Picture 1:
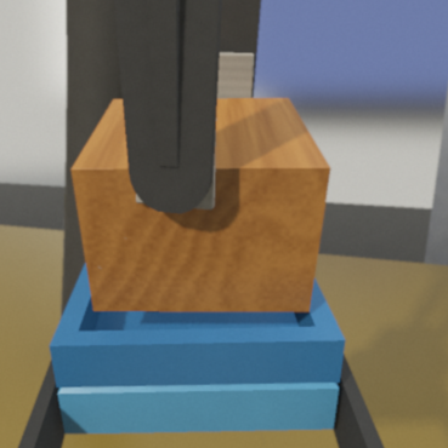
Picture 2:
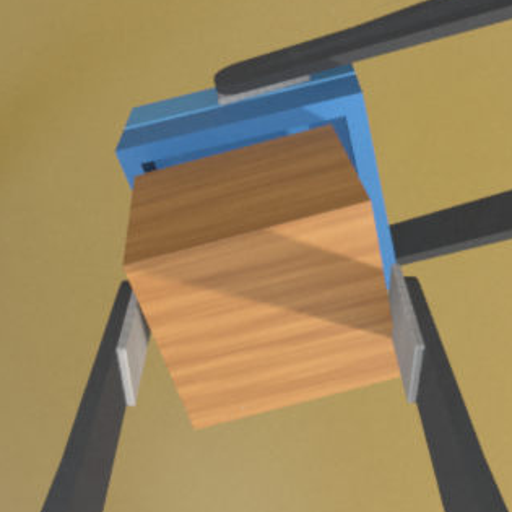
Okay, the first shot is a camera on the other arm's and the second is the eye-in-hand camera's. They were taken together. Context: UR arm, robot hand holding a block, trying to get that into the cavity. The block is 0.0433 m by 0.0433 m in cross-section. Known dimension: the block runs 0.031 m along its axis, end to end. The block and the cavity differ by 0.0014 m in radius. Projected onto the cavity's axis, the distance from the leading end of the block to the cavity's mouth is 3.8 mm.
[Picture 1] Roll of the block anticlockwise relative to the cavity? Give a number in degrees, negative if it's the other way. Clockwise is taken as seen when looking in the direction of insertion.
-1.4
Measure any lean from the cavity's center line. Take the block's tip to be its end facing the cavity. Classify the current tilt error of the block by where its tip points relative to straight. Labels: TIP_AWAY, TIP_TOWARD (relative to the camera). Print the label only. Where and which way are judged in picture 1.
TIP_AWAY
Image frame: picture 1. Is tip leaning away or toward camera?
away
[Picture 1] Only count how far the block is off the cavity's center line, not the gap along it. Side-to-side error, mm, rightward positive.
1.4 mm
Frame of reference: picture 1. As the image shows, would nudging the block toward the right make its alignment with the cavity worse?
Yes
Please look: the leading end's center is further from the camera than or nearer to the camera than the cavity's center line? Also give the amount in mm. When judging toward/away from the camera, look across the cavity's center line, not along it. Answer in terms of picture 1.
2.3 mm further
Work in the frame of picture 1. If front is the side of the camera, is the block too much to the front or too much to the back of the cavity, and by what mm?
Too much to the back, 2.3 mm.
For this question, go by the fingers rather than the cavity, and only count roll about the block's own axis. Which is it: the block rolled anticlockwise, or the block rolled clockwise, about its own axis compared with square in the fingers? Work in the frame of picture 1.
Anticlockwise
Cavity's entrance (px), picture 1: [195, 270]
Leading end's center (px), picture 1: [200, 252]
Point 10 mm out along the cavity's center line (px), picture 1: [194, 232]
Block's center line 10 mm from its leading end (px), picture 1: [200, 215]
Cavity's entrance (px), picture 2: [267, 223]
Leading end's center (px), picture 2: [256, 230]
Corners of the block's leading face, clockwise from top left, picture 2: [134, 176], [331, 123], [362, 278], [192, 322]
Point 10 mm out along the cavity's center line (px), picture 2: [267, 250]
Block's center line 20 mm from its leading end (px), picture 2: [267, 287]
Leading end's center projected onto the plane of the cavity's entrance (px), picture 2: [256, 221]
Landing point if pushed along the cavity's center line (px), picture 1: [201, 265]
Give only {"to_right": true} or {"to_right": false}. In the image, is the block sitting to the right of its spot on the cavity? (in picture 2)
{"to_right": false}
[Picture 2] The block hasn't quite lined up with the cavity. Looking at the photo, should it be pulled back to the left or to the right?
It should be pulled back to the right.
